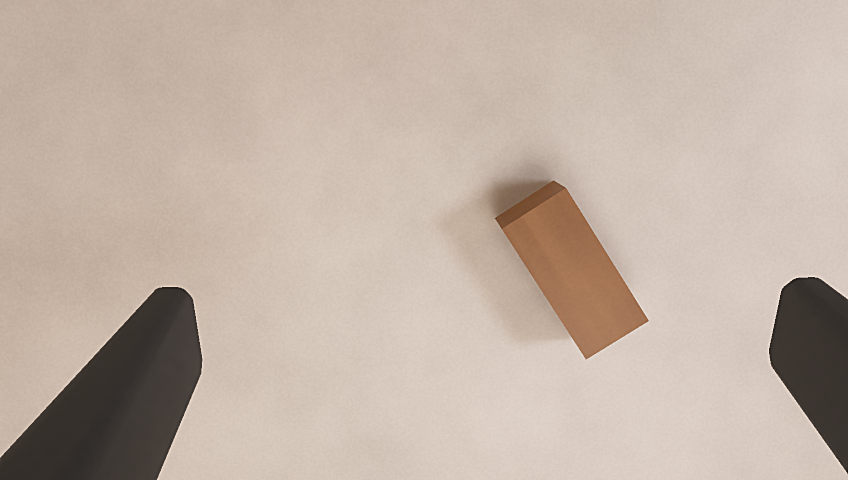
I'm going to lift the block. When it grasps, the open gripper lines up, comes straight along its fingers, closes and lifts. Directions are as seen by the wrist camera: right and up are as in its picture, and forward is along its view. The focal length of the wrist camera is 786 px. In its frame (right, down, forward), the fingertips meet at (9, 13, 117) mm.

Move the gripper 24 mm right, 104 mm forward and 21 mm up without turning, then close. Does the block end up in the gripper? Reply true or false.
true

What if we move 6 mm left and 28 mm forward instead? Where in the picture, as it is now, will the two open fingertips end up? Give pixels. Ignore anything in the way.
(211, 312) and (678, 305)

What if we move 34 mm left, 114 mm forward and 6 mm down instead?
(192, 306) and (484, 301)

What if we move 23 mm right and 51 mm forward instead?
(374, 302) and (776, 296)
